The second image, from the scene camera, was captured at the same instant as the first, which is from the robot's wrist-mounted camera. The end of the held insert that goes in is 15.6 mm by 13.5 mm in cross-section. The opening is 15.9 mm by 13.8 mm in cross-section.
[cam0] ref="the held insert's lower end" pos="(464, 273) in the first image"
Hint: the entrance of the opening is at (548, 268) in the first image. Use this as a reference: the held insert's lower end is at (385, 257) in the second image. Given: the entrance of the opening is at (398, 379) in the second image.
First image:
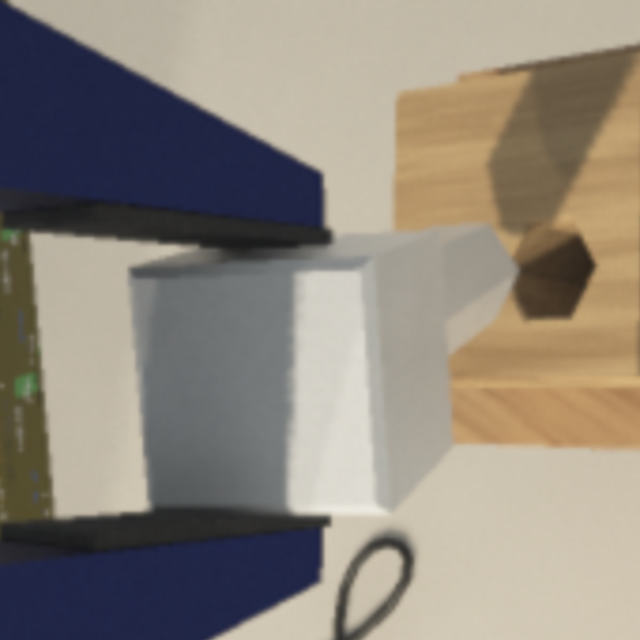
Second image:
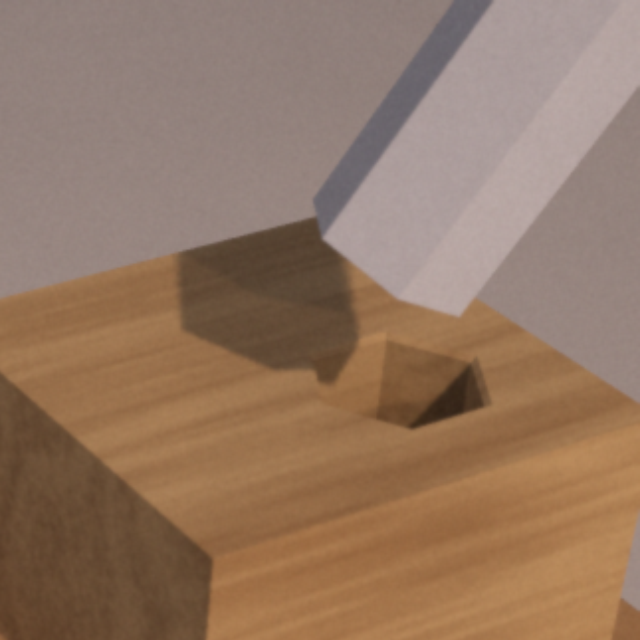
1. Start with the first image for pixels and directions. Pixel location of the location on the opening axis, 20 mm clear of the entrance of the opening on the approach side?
(462, 253)

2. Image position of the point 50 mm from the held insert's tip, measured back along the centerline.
(379, 321)

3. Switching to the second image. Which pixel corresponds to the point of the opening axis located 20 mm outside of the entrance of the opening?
(427, 162)

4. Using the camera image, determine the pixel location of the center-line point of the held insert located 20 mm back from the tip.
(539, 50)

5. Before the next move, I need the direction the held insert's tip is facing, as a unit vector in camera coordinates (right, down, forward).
[-0.49, 0.70, 0.52]

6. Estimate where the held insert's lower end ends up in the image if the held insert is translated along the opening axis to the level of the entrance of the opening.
(367, 400)

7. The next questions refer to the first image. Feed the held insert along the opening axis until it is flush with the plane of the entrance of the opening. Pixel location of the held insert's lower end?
(521, 282)

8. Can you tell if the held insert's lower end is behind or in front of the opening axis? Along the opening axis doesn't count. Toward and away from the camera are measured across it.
behind

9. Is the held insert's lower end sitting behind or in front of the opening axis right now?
behind

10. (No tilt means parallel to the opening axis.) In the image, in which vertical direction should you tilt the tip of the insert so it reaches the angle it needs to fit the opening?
Down

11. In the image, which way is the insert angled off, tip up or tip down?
Tip up

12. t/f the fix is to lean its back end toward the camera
false
